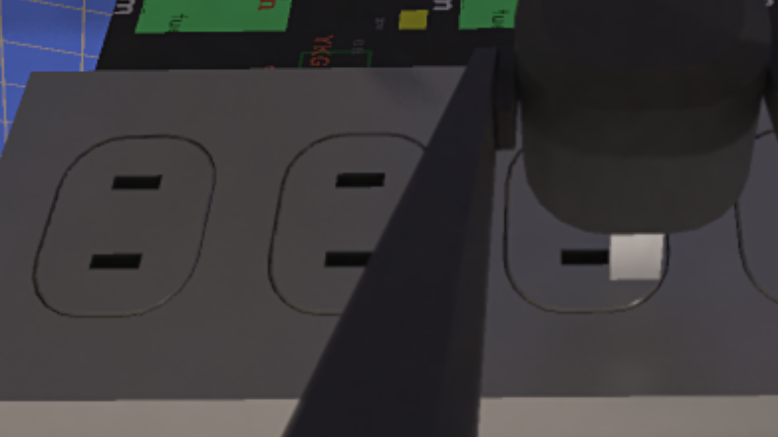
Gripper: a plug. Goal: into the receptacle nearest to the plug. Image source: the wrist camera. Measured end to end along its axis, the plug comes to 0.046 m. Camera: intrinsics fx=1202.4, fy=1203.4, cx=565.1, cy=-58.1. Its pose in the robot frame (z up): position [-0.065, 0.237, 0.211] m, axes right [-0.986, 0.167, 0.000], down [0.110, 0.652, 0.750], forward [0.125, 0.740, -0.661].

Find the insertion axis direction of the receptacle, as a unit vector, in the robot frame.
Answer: [0.15, 0.99, 0.00]
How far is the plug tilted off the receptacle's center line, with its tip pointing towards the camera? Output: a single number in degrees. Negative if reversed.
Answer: 2
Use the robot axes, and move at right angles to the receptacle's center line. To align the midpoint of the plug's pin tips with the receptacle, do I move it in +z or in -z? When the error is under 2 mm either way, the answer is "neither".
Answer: -z
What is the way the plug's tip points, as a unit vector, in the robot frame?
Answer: [0.15, 0.99, 0.04]
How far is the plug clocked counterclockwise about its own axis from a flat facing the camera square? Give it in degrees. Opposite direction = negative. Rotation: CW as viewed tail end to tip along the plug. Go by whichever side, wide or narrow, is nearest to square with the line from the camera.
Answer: 6
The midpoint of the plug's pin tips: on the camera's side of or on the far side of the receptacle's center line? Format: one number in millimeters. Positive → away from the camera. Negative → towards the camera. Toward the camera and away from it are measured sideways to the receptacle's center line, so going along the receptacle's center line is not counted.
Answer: -9.3
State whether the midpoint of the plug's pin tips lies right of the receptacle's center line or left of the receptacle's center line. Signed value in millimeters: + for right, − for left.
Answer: 6.3
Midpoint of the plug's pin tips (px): [631, 230]
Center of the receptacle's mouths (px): [585, 216]
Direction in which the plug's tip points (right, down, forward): [0.01, 0.69, 0.72]
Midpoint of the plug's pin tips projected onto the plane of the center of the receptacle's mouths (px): [629, 277]
